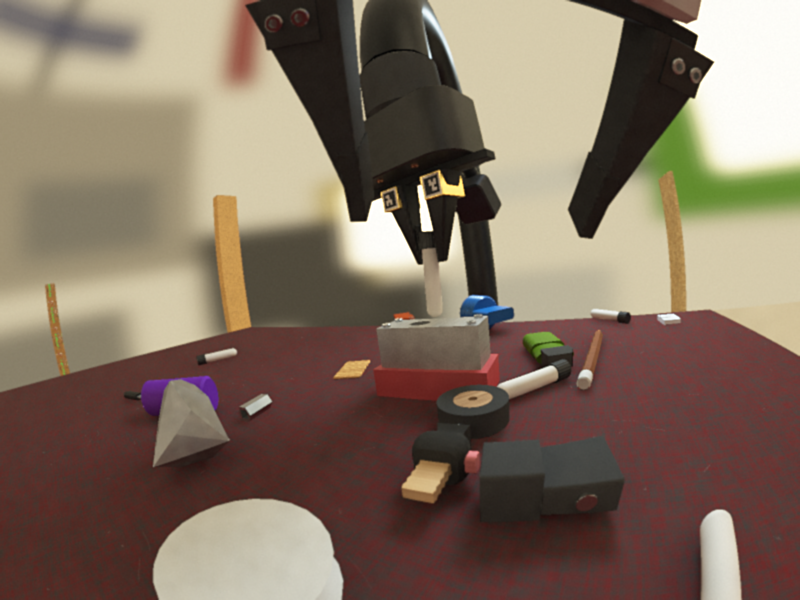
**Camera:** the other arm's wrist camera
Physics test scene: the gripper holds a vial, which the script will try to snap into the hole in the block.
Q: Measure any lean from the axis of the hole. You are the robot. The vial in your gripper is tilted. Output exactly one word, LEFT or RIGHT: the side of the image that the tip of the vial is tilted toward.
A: LEFT
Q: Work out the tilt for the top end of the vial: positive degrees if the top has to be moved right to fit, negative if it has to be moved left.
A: -2°
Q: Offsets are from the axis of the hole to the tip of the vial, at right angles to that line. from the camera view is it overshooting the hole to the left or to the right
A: to the right
